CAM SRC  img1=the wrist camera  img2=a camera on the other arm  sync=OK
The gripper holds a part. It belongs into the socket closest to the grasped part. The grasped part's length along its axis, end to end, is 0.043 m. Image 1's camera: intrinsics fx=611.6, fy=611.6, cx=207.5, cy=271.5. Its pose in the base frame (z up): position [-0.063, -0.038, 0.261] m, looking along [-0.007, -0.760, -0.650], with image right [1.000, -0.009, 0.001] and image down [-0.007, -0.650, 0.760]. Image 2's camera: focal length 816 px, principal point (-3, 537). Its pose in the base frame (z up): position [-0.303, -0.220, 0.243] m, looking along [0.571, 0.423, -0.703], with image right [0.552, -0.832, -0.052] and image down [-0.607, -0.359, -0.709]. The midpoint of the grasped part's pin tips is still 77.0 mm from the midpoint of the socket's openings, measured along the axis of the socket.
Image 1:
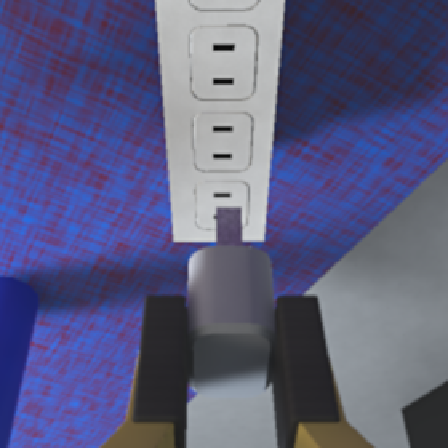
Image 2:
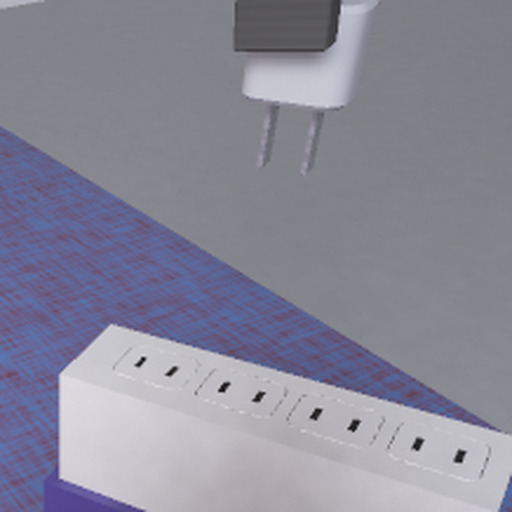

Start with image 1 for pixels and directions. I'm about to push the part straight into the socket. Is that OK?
Yes. It's lined up and straight, so guide it straight in.
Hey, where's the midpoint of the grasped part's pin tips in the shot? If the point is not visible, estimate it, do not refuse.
(228, 226)
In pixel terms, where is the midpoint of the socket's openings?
(223, 64)
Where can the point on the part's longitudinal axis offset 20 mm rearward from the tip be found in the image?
(229, 286)
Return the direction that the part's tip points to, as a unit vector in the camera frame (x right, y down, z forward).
[0.01, -0.76, 0.65]
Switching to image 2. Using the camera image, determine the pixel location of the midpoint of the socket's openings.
(241, 391)
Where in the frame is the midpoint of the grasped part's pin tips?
(284, 169)
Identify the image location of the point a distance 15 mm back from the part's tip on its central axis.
(294, 113)
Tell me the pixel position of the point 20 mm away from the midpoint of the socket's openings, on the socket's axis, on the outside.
(250, 342)
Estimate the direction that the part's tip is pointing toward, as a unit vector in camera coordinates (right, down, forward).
[0.06, 0.70, 0.71]
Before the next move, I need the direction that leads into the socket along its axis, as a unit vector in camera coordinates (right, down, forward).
[0.05, 0.71, 0.70]
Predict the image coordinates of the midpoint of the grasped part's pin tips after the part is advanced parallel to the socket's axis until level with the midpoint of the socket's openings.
(242, 392)
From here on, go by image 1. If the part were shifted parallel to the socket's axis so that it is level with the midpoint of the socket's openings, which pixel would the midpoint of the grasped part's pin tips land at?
(223, 65)
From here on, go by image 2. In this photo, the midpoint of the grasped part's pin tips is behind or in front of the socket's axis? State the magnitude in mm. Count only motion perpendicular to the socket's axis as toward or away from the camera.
0.3 mm in front
